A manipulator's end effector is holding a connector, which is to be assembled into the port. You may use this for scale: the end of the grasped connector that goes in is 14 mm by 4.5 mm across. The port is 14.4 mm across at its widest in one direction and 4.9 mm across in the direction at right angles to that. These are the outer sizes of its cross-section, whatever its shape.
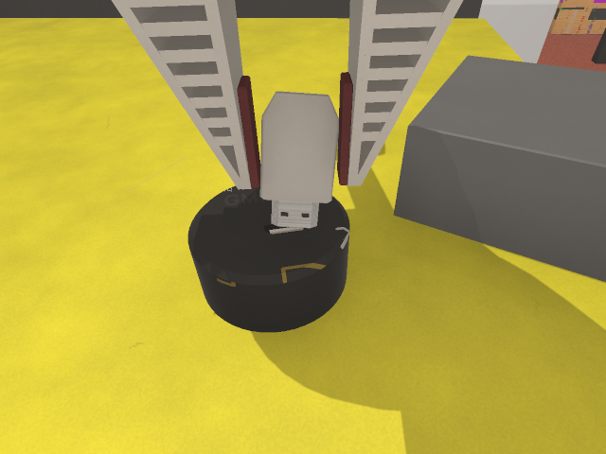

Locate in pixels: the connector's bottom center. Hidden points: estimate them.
(294, 224)
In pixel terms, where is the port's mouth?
(286, 227)
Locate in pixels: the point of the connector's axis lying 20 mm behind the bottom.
(298, 160)
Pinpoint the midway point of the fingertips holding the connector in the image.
(299, 179)
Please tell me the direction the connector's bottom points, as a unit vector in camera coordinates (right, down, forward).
[-0.07, 0.91, 0.42]
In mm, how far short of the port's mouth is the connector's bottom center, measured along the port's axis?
5.8 mm
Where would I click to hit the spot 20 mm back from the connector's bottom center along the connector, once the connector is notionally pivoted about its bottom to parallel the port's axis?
(290, 168)
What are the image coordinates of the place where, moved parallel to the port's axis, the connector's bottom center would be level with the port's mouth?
(294, 238)
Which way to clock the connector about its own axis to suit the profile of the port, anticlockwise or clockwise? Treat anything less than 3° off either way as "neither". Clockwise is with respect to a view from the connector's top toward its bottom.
Anticlockwise
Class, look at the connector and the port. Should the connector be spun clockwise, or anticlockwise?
anticlockwise
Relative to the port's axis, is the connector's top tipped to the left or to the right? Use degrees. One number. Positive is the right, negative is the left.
7
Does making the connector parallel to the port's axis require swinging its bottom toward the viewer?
No
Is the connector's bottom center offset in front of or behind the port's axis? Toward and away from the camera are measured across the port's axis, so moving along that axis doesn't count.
In front
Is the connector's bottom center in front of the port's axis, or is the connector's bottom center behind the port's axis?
In front
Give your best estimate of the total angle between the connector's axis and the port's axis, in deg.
17
